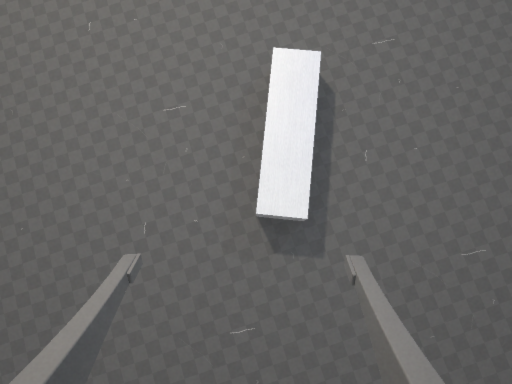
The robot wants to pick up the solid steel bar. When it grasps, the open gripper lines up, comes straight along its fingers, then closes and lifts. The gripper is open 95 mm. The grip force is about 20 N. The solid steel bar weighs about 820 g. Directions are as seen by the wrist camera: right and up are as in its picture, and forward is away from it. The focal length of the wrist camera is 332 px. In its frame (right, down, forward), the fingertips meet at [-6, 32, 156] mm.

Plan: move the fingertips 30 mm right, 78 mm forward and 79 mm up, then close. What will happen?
It's held firmly, and lifts cleanly.
